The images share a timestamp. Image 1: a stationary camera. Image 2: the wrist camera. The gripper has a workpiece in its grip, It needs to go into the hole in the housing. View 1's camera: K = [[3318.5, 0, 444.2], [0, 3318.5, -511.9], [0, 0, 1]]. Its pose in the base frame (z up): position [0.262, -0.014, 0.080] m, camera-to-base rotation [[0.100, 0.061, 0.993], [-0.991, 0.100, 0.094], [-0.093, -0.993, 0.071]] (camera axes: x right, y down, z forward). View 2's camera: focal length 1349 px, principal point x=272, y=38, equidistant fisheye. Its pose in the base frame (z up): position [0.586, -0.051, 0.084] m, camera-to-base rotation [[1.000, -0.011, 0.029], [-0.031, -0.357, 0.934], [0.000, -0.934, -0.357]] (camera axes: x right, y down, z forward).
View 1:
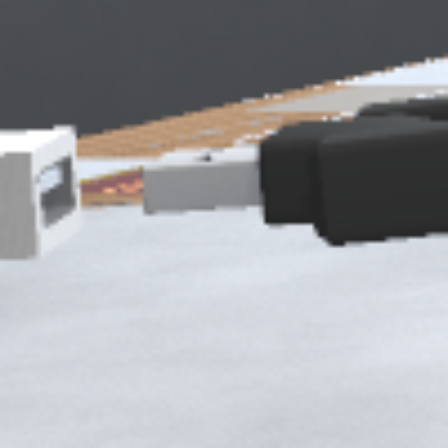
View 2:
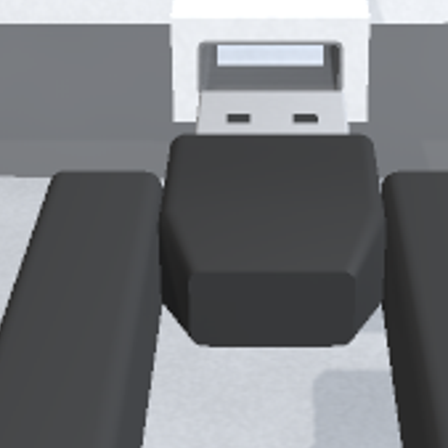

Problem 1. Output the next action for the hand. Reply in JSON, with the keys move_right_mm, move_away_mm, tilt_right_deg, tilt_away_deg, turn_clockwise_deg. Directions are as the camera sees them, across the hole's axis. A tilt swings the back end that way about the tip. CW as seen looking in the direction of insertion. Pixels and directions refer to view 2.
{"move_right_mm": -0.2, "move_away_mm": 0.0, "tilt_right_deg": 0, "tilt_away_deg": 0, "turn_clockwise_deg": 0}
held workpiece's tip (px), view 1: x=154, y=182
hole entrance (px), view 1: x=57, y=190
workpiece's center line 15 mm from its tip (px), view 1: x=303, y=171
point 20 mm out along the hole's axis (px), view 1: x=254, y=175
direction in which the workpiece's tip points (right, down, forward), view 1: [-0.99, 0.10, 0.12]
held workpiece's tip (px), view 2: x=271, y=114
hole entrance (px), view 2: x=270, y=69
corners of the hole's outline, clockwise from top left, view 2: x=201, y=44, x=339, y=44, x=338, y=94, x=202, y=94
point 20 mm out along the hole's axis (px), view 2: x=269, y=168
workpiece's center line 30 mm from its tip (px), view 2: x=272, y=308
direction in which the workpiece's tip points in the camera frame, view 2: [0.00, -0.36, 0.93]
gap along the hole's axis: 0.010 m
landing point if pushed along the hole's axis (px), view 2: x=271, y=69
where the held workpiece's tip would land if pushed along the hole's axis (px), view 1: x=57, y=190
